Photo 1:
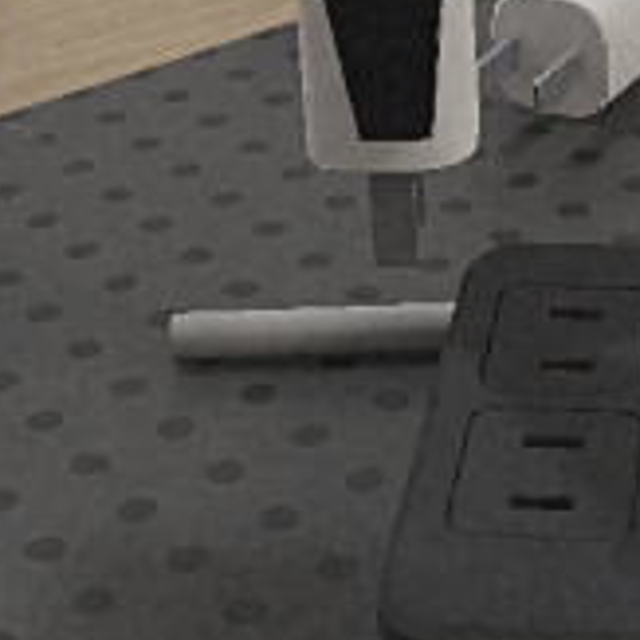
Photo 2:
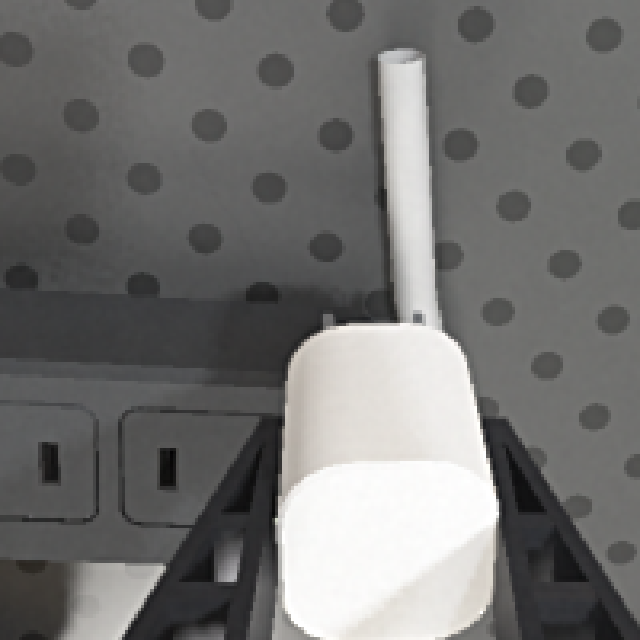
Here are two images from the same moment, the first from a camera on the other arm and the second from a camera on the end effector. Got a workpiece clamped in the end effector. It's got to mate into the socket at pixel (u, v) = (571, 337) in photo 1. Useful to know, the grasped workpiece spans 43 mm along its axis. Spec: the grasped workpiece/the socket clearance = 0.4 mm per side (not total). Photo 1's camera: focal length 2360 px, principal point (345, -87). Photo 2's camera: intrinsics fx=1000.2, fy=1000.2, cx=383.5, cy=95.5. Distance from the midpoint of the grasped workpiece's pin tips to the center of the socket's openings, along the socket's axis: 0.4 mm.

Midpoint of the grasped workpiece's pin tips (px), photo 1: (401, 245)
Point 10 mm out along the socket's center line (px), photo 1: (568, 271)
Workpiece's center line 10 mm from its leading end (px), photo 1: (397, 181)
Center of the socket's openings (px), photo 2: (210, 471)
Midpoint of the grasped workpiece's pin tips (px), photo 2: (372, 330)
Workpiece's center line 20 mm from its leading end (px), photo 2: (379, 419)
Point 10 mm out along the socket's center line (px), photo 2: (200, 519)
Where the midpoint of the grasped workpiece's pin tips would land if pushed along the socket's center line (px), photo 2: (372, 329)
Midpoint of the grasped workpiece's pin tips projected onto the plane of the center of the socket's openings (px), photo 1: (401, 247)
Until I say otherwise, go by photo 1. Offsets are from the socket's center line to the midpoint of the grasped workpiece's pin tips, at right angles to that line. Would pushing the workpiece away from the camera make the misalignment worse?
Yes
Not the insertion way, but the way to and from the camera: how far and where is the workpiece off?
26.7 mm too far from the camera
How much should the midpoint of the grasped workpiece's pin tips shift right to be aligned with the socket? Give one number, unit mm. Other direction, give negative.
22.5
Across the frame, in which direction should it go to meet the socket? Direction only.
right
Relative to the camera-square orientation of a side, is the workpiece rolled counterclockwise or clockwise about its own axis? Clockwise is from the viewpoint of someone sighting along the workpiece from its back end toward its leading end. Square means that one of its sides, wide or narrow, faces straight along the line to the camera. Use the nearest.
Clockwise
